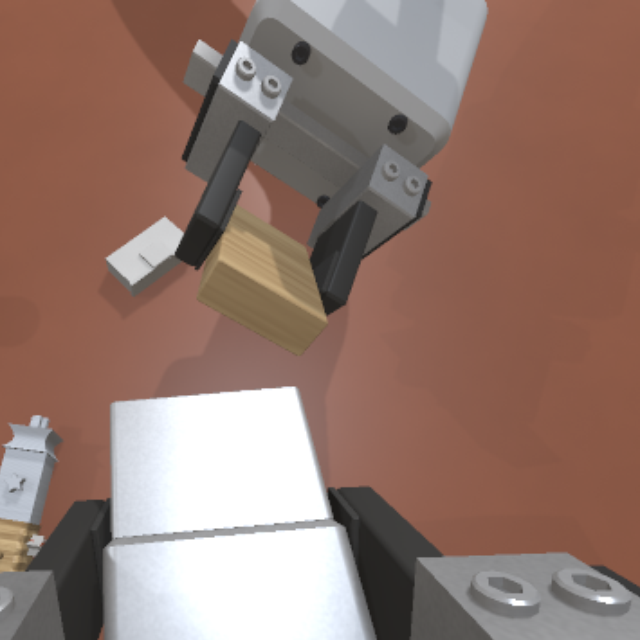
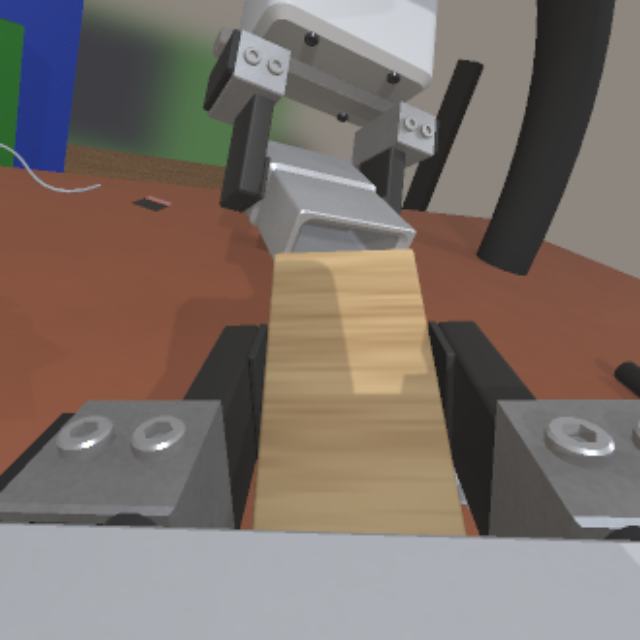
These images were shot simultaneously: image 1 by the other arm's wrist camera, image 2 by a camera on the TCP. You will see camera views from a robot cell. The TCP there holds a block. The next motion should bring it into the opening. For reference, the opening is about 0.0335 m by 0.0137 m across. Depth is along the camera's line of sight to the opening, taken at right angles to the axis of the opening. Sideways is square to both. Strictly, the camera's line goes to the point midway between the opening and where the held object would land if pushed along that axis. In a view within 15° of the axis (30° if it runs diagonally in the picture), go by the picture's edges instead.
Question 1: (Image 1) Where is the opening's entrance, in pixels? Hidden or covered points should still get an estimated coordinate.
[202, 417]
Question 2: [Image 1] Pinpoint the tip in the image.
[262, 311]
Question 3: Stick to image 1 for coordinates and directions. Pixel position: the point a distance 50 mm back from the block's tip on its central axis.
[259, 245]
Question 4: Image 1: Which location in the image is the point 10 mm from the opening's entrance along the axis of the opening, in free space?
[197, 381]
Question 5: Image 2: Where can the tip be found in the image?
[342, 265]
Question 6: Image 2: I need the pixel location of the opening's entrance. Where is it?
[349, 251]
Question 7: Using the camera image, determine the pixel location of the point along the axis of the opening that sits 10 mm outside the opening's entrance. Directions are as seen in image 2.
[364, 270]
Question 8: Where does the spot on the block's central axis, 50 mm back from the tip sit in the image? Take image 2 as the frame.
[354, 512]
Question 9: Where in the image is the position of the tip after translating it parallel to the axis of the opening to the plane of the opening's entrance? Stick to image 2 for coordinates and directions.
[309, 218]
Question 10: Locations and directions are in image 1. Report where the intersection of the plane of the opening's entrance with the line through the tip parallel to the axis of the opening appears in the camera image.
[281, 391]
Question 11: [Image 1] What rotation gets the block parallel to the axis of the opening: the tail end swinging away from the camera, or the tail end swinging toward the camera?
toward
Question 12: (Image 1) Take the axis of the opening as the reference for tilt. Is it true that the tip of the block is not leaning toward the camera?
No
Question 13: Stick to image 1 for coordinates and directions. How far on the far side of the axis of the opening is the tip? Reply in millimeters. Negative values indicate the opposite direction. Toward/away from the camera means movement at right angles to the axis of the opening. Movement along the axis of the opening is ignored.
-4.8
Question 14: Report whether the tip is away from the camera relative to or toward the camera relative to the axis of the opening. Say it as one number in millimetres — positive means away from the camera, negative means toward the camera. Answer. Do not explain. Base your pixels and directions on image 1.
-4.8
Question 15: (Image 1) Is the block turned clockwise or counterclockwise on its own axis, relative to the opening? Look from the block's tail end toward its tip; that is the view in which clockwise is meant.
counterclockwise
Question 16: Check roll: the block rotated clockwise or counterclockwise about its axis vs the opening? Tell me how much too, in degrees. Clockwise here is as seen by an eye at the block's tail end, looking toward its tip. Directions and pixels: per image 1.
counterclockwise, 28 deg
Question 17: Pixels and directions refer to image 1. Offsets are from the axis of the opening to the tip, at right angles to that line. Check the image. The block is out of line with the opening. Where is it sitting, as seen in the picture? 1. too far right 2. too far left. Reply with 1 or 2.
1
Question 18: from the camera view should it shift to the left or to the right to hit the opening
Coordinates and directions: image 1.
to the left
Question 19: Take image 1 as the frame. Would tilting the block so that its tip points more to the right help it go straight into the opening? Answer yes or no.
yes
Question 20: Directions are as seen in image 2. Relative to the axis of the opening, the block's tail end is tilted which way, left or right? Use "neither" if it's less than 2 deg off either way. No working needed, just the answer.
left
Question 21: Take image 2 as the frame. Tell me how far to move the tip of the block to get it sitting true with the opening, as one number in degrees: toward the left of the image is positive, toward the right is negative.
24°
